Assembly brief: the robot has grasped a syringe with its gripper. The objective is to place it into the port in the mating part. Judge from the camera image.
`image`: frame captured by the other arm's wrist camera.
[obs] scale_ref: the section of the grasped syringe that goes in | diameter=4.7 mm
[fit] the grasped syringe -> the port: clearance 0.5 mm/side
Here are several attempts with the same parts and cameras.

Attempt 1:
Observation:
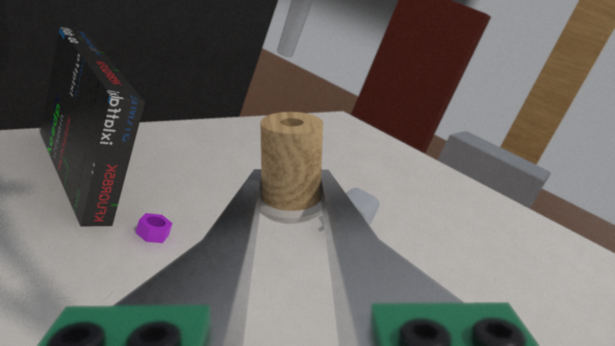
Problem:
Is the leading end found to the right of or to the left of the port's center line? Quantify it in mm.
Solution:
left, 1.8 mm
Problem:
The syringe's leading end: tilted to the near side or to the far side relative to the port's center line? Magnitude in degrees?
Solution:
far side, 10°
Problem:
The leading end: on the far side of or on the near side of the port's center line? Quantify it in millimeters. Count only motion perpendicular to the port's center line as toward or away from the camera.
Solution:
far side, 1.4 mm
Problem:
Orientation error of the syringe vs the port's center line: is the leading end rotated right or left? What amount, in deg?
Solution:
left, 17°

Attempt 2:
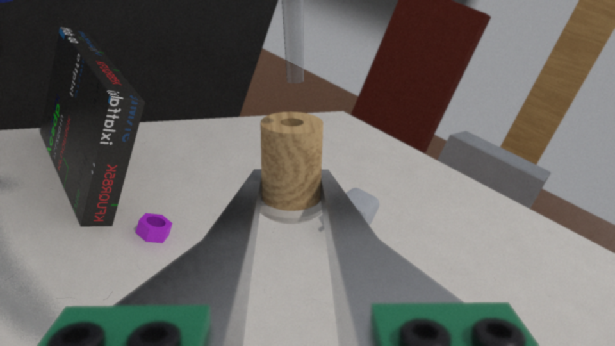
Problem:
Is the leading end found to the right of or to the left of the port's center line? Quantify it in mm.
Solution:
right, 0.7 mm
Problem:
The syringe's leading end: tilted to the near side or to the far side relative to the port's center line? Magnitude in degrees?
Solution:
near side, 1°
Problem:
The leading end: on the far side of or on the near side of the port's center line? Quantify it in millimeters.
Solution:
near side, 3.7 mm
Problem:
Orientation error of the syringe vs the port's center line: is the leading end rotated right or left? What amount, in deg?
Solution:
right, 3°

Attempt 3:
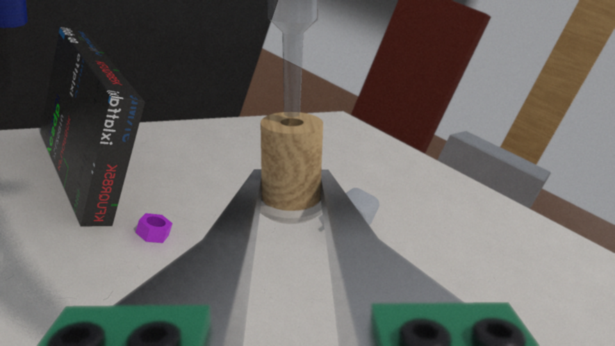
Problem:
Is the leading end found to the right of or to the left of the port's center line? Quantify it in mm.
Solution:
0.0 mm
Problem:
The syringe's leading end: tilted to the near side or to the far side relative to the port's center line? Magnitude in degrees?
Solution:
0°
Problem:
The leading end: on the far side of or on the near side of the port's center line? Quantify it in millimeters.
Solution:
0.0 mm
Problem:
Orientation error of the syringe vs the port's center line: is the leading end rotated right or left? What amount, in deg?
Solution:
0°

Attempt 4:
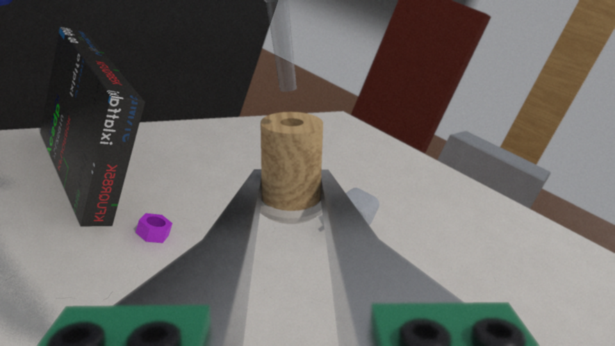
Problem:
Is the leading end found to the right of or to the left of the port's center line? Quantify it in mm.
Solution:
left, 1.0 mm
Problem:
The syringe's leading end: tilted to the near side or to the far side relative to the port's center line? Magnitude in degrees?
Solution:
near side, 1°
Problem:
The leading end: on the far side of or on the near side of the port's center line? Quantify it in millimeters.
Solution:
near side, 3.5 mm
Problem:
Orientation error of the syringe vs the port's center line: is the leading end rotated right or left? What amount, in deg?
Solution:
right, 7°

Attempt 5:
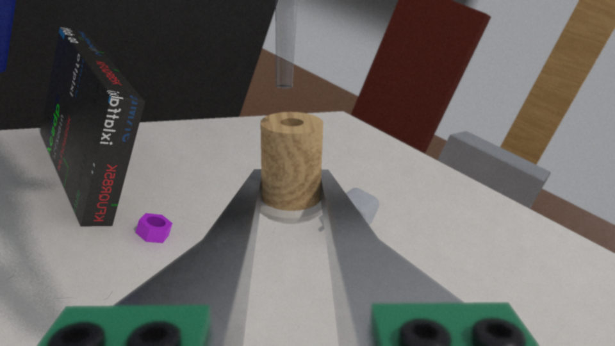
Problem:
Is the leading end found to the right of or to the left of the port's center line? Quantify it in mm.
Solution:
left, 1.9 mm
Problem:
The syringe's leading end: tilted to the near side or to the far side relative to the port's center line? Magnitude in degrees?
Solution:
near side, 2°
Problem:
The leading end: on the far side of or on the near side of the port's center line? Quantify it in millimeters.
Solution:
near side, 2.6 mm
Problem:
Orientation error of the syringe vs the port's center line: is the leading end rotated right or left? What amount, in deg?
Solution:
left, 1°

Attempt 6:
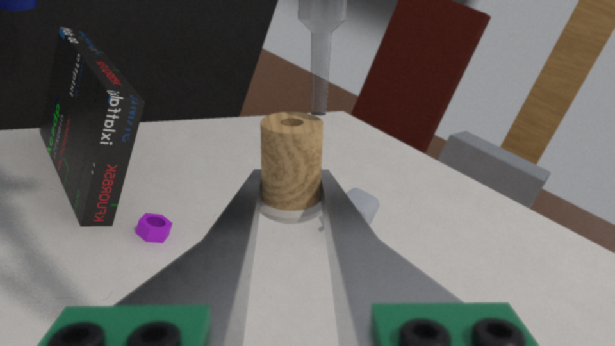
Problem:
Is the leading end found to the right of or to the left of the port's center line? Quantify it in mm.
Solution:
right, 6.4 mm
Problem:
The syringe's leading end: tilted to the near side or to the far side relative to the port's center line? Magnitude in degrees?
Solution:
near side, 6°
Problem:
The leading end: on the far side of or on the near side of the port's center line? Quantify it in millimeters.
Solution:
far side, 2.8 mm
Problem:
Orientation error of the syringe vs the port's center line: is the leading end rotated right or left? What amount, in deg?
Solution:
0°

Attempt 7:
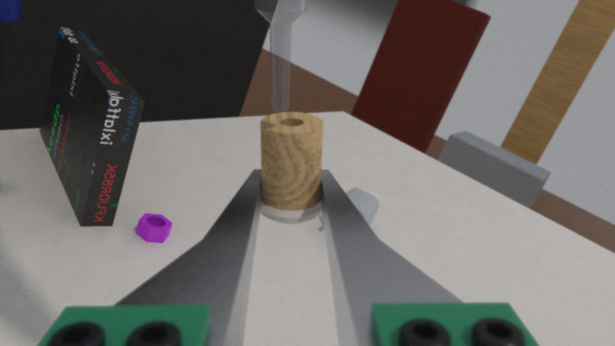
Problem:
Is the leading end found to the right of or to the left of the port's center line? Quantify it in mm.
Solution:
left, 2.8 mm
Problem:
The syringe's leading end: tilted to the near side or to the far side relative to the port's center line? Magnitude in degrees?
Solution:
0°
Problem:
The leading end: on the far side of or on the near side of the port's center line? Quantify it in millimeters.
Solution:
near side, 4.4 mm
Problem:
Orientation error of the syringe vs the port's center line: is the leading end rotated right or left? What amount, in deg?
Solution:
0°

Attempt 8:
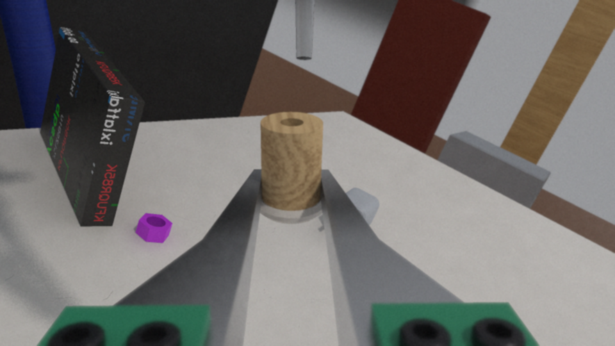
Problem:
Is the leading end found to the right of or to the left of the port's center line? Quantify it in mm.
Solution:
right, 2.7 mm
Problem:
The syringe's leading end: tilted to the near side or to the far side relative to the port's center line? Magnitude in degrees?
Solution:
0°
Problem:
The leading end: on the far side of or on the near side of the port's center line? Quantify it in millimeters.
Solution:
far side, 6.2 mm
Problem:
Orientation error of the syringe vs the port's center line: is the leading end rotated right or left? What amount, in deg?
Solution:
0°
